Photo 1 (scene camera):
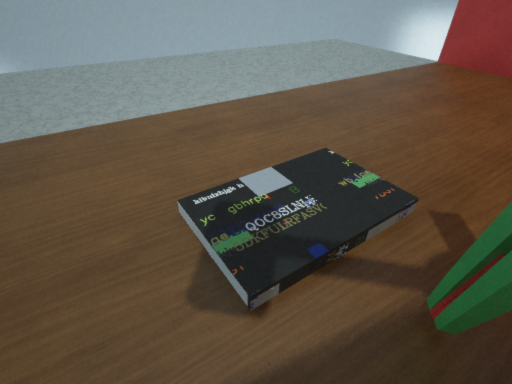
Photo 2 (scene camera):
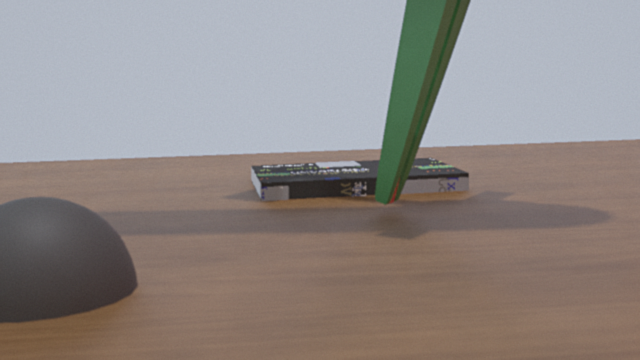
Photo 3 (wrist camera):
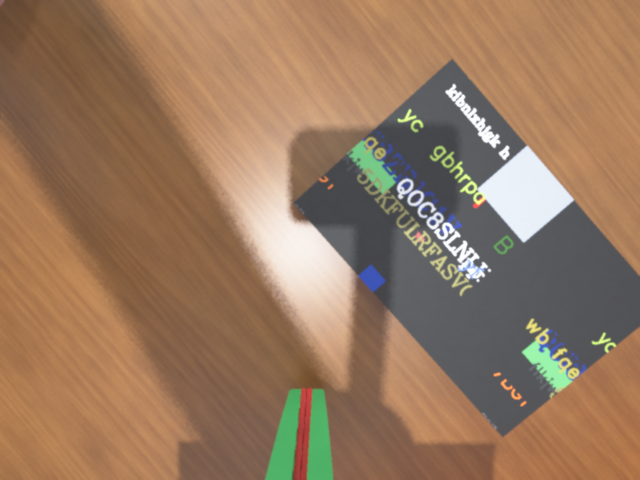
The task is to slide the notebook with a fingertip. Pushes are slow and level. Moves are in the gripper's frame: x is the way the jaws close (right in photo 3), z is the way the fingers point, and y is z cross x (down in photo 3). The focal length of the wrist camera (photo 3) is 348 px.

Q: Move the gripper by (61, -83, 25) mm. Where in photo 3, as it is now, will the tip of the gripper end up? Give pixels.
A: (453, 187)

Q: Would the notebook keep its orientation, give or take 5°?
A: No.
